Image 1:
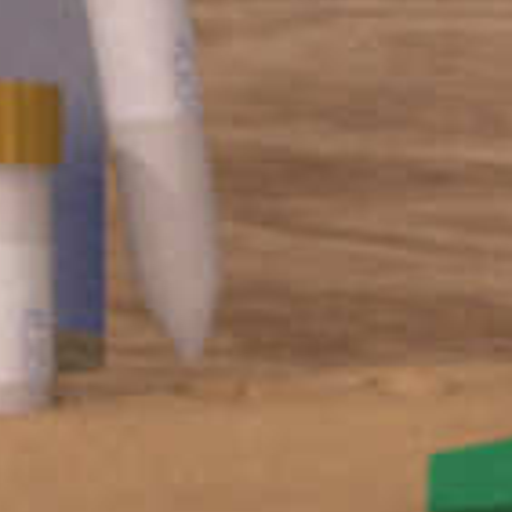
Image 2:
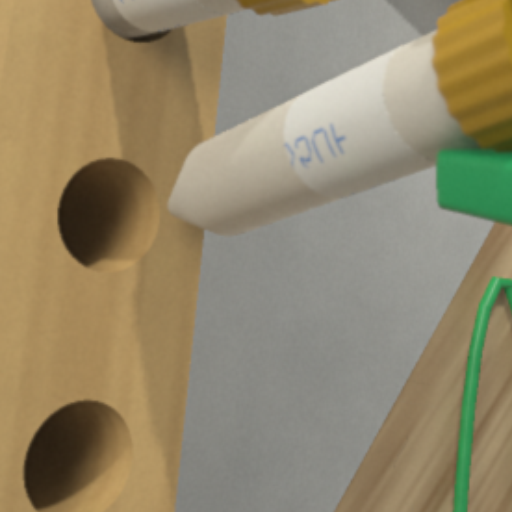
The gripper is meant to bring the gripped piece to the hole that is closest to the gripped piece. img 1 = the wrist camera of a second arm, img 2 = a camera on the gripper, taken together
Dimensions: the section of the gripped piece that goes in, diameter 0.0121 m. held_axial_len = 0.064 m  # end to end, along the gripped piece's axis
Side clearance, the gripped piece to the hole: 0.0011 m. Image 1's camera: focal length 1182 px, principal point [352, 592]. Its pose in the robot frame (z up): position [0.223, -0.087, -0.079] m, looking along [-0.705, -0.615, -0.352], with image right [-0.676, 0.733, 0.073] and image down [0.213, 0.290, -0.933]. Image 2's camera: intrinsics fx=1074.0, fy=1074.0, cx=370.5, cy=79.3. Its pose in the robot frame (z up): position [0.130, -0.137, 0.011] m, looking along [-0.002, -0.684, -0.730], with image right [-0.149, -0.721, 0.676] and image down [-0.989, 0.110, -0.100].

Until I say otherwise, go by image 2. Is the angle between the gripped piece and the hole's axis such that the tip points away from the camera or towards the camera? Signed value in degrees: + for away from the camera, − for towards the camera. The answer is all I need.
1

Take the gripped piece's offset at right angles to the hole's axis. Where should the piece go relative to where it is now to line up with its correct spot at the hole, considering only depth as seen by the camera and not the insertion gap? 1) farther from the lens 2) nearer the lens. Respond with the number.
2

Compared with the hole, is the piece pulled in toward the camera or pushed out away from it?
Pushed out
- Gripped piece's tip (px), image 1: [190, 359]
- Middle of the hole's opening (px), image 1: [226, 392]
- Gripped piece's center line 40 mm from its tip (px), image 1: [143, 38]
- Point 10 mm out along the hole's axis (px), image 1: [228, 315]
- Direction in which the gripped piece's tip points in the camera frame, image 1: [0.08, 0.88, 0.48]
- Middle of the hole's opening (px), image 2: [110, 214]
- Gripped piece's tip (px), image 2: [177, 206]
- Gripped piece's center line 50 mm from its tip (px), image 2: [449, 93]
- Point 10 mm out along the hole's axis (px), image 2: [152, 214]
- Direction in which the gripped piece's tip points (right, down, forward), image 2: [-0.65, 0.30, 0.70]
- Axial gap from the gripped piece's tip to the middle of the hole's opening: 2.9 mm
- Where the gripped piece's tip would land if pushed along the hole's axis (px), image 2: [165, 206]
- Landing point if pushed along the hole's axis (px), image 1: [190, 380]

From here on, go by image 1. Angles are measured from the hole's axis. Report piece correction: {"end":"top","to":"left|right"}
{"end":"top","to":"right"}

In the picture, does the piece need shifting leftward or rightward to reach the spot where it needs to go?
It needs shifting rightward.
